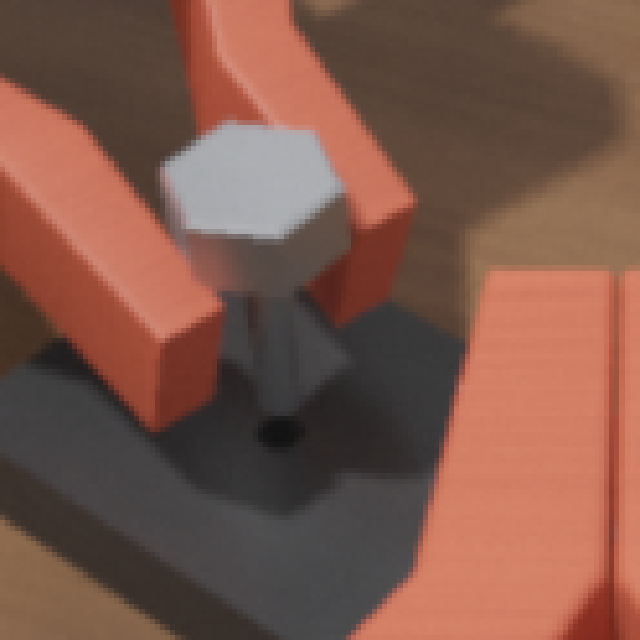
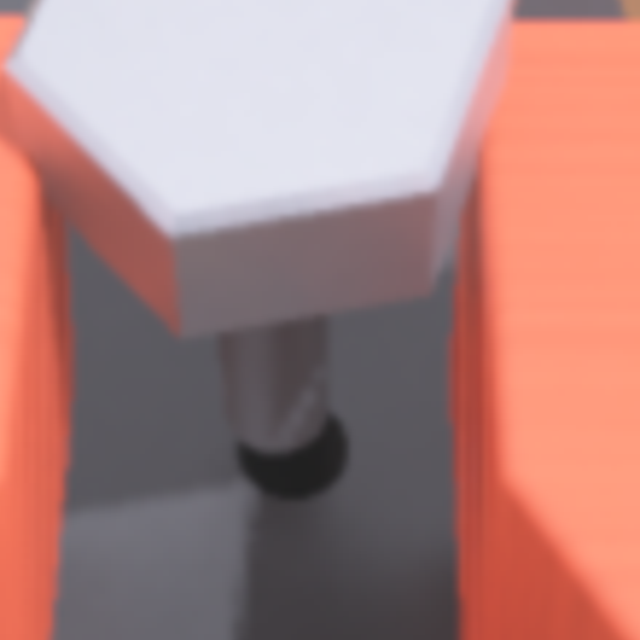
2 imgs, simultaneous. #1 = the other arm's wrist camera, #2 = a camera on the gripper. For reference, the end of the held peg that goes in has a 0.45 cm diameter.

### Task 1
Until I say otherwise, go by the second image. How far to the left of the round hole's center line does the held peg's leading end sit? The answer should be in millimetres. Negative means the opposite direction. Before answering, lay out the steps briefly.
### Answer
Tip at (276, 408), round hole at (293, 449)
Gap along the axis ≈ 4.0 mm
Pushed straight in, it lands at (276, 448)
Its miss has a component of 16.9 px to the left
Scale that way ≈ 22.8 px/mm
Offset = 16.9 / 22.8 = 0.7 mm
Answer: 0.7

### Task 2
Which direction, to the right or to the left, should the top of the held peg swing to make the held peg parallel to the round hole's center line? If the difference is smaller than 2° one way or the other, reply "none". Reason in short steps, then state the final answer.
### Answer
Tip at (276, 408)
20 mm back along its center line: (266, 164)
If it were straight, that would be at (276, 166)
The difference has a component of 9.8 px to the left
At about 27.39 px/mm, that's 9.8 / 27.39 = 0.4 mm
Its top leans asin(0.4 / 20) = 1° that way, so its tip points to the right
Answer: none

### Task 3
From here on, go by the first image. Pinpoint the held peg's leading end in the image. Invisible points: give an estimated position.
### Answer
(281, 402)

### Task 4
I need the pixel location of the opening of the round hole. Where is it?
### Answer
(279, 432)

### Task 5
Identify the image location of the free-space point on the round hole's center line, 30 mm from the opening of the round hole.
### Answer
(244, 211)

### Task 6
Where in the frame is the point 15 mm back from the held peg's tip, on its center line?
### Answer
(267, 294)

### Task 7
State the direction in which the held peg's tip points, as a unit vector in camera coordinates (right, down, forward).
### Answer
[-0.03, 0.65, 0.76]

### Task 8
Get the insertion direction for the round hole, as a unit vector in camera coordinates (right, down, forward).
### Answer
[-0.01, 0.65, 0.76]

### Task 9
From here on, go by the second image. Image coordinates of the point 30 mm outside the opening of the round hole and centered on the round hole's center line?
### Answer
(297, 78)

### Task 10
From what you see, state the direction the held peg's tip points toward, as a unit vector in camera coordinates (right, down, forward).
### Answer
[0.03, 0.45, 0.89]

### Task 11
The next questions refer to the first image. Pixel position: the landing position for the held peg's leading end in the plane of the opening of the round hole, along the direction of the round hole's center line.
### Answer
(285, 429)
